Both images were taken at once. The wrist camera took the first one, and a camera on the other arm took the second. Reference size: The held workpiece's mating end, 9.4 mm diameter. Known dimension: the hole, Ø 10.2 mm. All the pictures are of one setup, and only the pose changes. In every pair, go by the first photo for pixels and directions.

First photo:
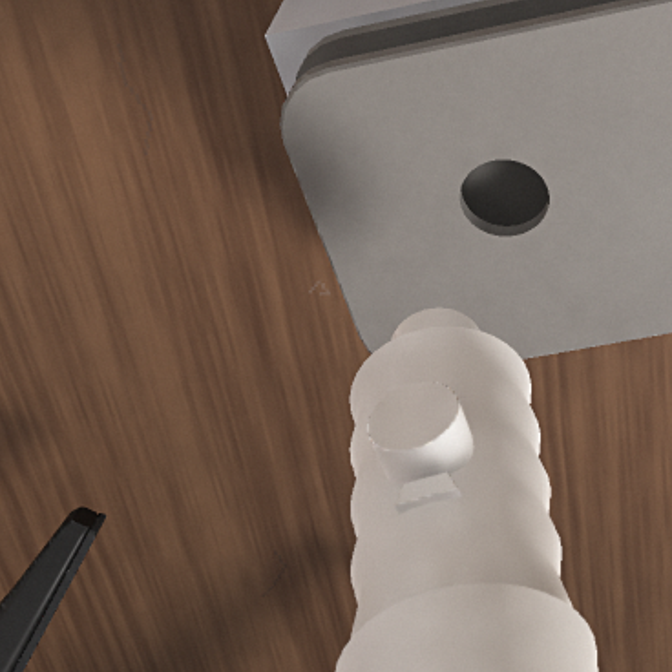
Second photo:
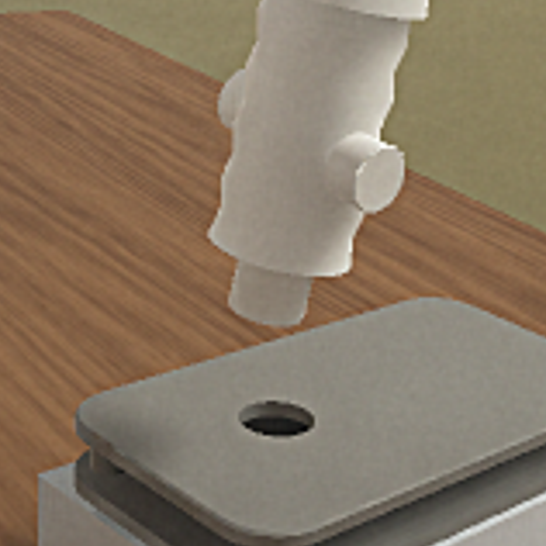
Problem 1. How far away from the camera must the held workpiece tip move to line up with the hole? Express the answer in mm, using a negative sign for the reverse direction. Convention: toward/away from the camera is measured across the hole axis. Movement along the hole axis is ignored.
-6.7

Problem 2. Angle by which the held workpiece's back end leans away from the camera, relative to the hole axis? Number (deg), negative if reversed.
+1

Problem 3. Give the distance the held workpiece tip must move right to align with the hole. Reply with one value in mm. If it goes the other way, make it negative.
+5.3

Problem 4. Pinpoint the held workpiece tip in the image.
(436, 342)

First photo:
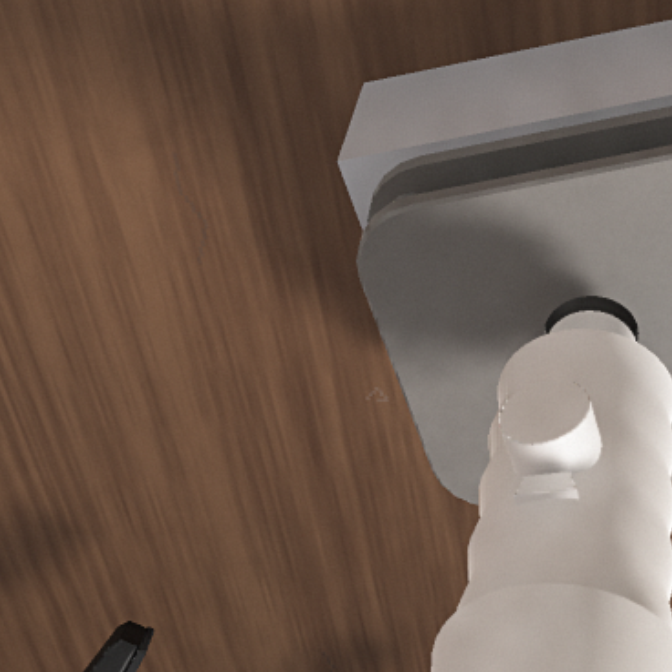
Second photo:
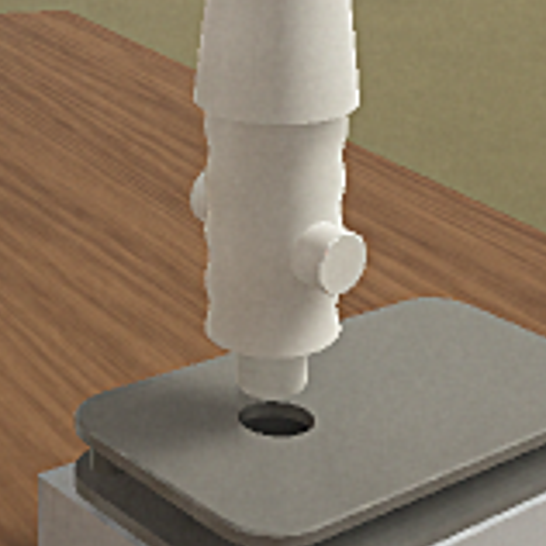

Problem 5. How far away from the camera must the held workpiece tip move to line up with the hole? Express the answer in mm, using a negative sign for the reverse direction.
+2.1

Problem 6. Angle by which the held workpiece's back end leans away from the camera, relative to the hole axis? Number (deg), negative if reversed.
+1

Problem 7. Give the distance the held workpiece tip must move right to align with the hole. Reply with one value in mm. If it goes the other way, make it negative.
0.0

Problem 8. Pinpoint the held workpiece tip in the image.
(591, 344)

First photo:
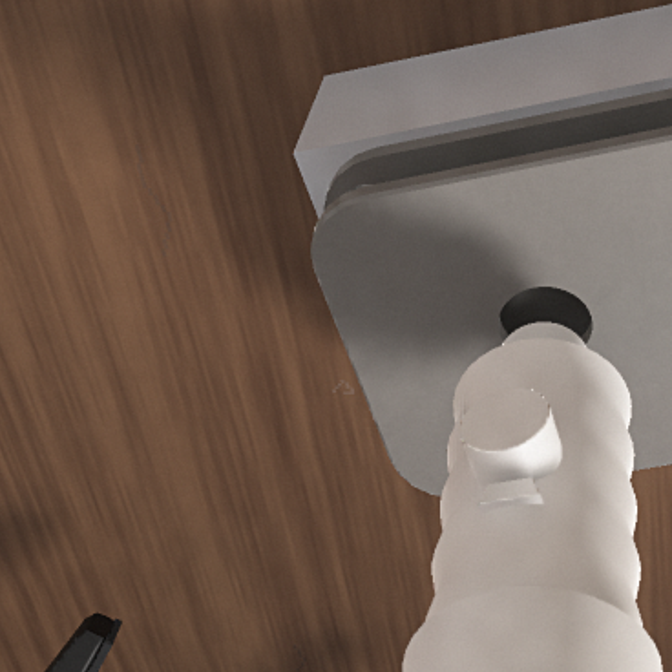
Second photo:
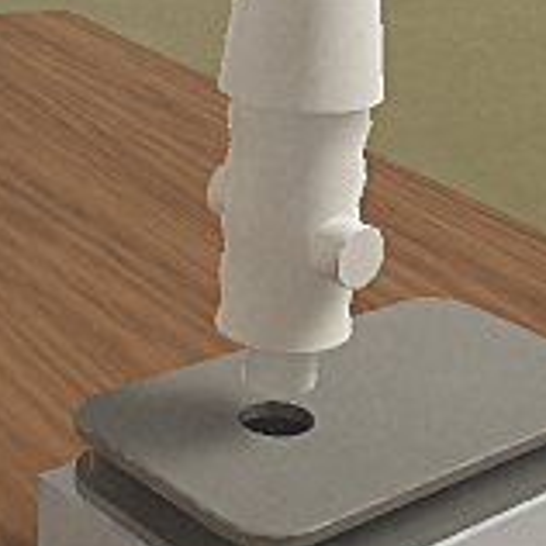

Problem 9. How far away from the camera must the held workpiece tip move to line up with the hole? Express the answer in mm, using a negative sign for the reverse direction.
0.0

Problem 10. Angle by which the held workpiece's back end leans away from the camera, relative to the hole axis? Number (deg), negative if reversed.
0

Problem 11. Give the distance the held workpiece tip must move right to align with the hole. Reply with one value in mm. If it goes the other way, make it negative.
0.0

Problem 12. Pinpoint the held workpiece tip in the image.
(544, 356)

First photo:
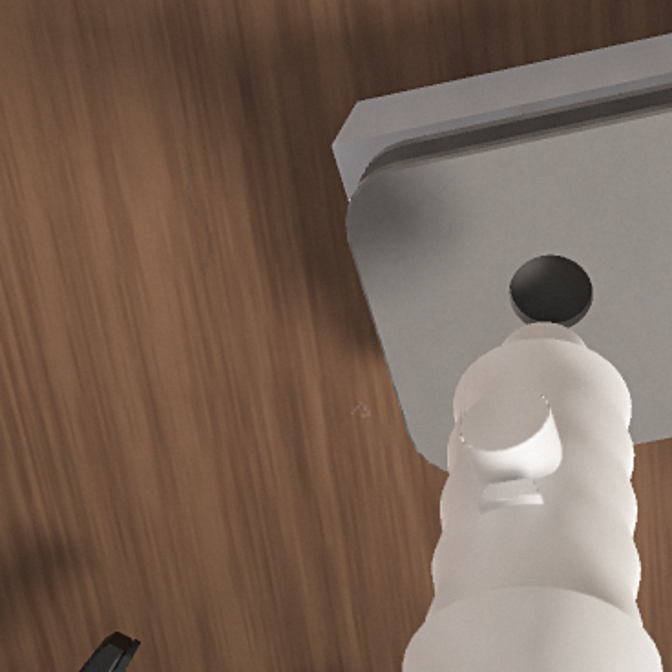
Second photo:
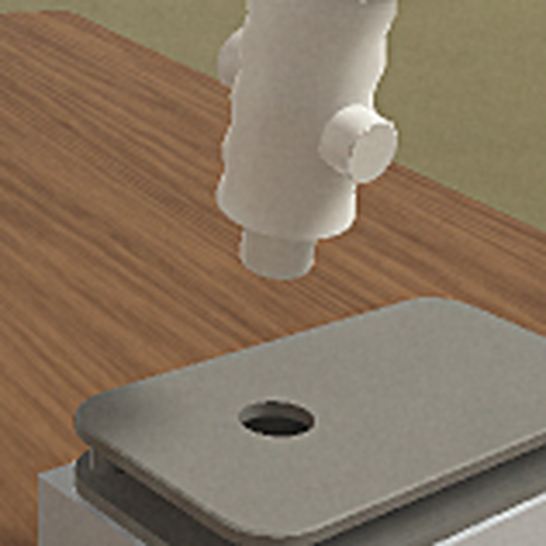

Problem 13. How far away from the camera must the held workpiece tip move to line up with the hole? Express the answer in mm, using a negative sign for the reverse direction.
+2.8

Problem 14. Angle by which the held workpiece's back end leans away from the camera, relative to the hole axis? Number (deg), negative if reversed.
+10

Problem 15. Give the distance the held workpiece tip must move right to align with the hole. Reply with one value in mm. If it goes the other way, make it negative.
+0.4

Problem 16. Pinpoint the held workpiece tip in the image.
(544, 356)

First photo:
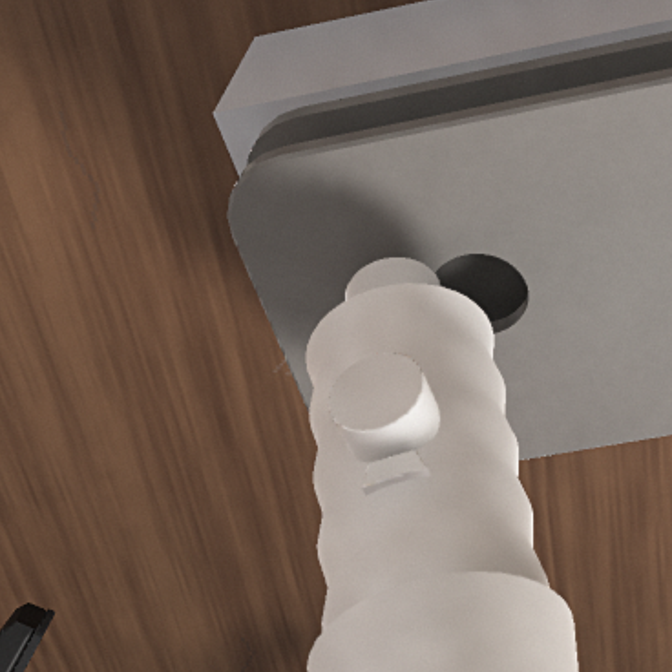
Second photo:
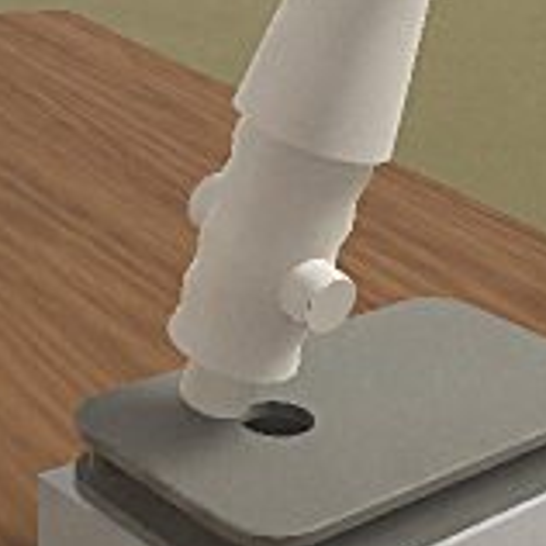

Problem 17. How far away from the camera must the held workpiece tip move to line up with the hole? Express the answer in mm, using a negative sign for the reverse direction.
+1.1

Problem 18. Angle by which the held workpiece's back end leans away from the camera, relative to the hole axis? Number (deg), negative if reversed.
+7

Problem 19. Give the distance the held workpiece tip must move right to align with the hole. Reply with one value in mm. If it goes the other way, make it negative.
+8.5

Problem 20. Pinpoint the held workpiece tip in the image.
(392, 290)

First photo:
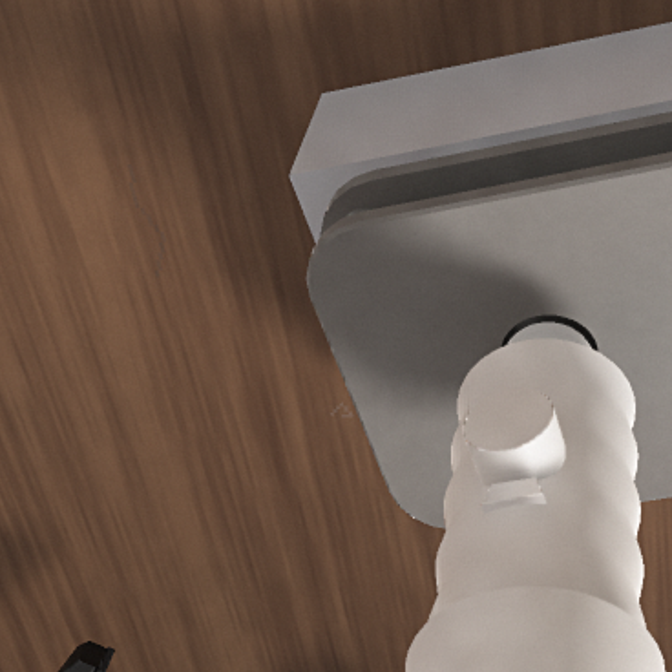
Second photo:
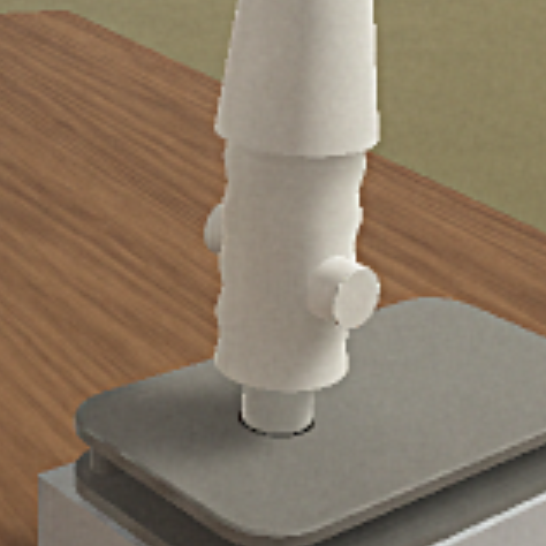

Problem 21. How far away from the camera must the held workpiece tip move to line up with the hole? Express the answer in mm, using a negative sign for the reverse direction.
-0.2

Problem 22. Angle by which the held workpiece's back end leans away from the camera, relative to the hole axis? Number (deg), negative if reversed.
0

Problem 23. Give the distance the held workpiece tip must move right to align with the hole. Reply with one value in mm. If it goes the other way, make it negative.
+0.1

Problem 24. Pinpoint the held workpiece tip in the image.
(548, 356)
